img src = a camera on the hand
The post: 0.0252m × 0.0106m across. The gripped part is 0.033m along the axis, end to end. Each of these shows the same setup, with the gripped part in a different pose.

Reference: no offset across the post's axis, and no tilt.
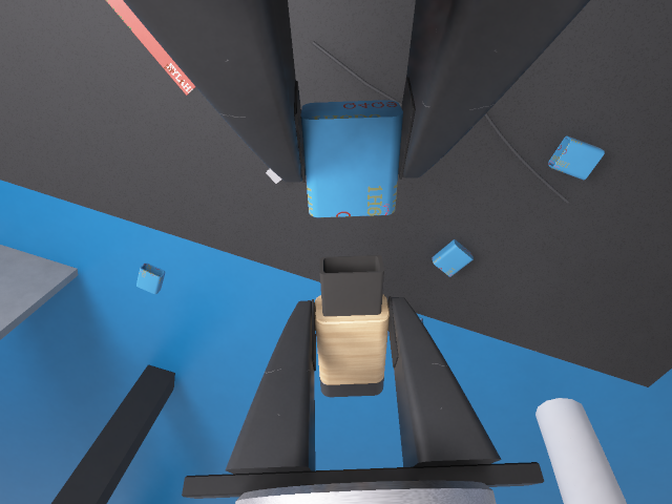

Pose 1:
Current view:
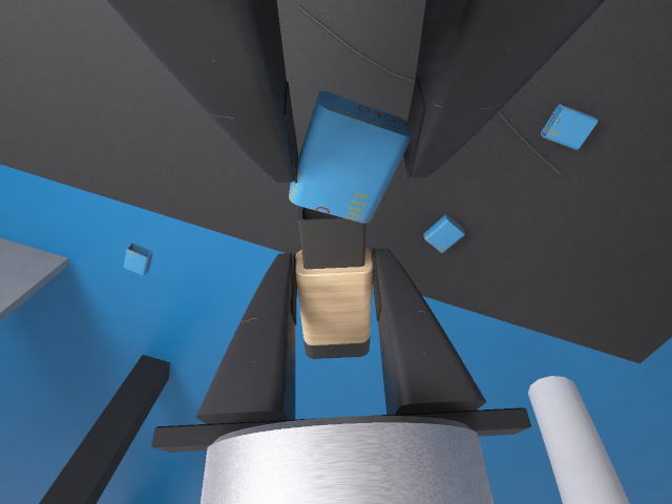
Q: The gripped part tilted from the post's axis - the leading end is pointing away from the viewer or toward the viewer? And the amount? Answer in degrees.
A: Away, 1 degree

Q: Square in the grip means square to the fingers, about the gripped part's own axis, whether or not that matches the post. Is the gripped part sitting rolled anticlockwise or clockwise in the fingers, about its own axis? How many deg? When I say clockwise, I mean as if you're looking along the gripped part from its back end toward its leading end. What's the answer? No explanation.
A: 0 degrees
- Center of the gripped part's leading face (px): (330, 202)
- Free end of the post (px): (331, 211)
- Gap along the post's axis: 8 mm

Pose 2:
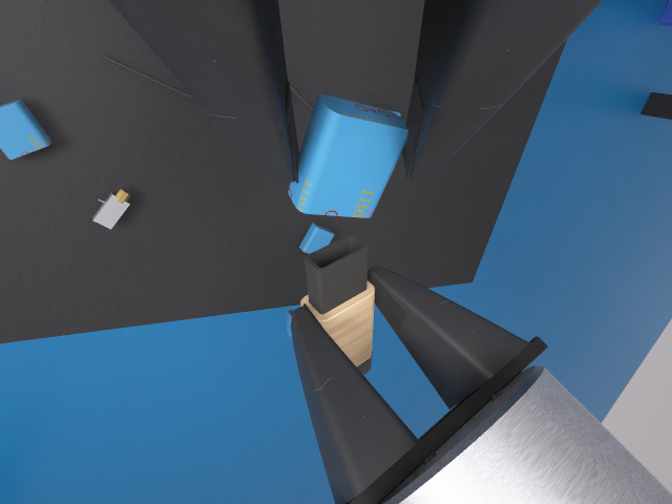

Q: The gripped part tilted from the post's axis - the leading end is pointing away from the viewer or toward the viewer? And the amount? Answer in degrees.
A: Toward, 2 degrees

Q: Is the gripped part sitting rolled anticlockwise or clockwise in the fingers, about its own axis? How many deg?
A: Anticlockwise, 21 degrees
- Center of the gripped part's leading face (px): (330, 204)
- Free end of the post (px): (336, 250)
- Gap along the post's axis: 23 mm
